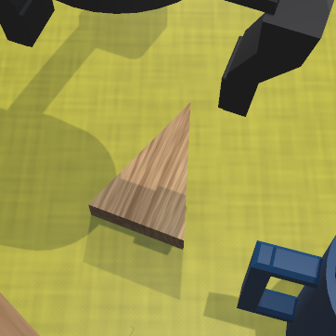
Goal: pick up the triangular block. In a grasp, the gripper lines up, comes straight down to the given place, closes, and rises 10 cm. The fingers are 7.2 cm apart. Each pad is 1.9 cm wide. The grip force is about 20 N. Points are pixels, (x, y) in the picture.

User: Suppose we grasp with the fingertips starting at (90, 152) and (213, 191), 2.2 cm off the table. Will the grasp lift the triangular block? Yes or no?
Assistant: No
